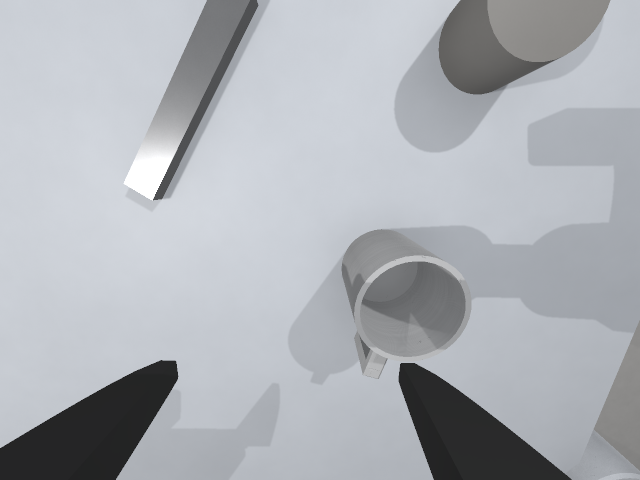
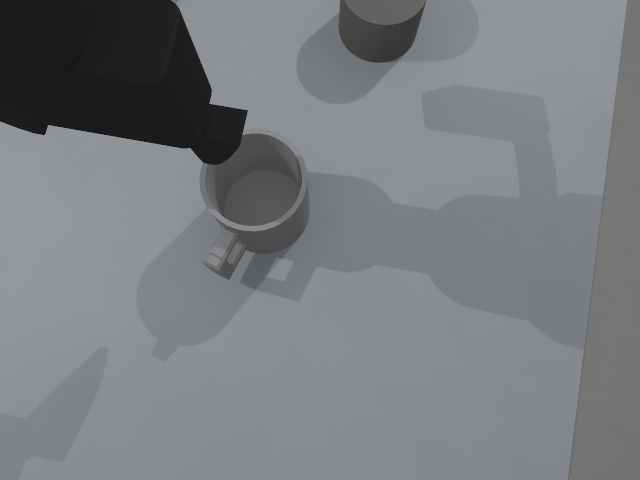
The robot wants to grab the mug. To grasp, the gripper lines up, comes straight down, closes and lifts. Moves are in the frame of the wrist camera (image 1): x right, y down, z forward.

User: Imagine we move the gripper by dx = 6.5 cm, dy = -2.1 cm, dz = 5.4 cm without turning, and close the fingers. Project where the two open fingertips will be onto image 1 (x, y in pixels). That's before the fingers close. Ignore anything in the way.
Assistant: (326, 292) and (472, 294)

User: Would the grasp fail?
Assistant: No
